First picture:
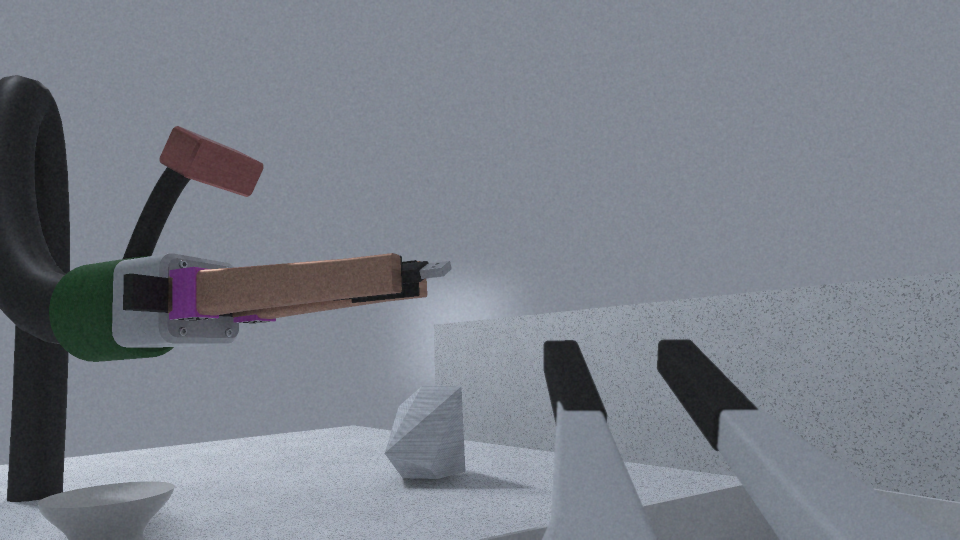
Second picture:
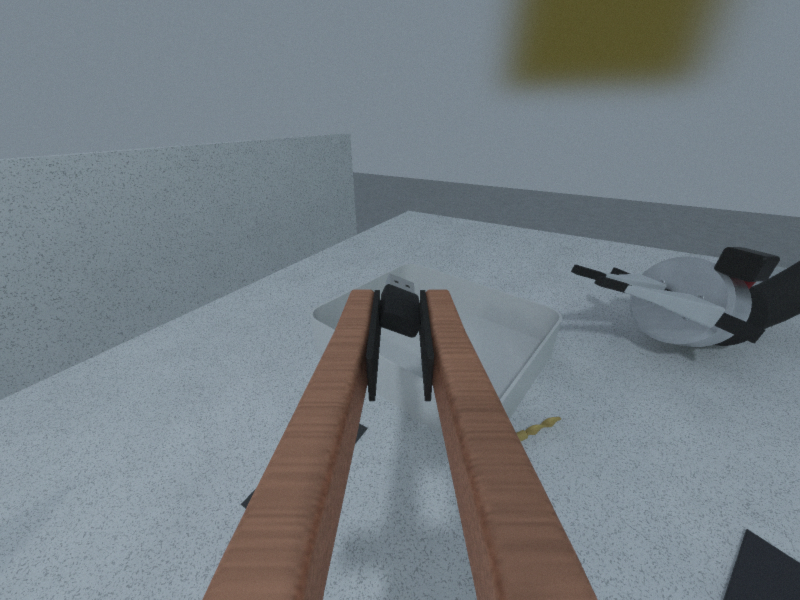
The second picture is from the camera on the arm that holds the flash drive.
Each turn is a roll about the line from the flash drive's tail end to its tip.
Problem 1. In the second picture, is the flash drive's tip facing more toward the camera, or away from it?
Away

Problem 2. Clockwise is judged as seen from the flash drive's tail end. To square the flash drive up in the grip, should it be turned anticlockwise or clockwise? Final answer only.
Anticlockwise
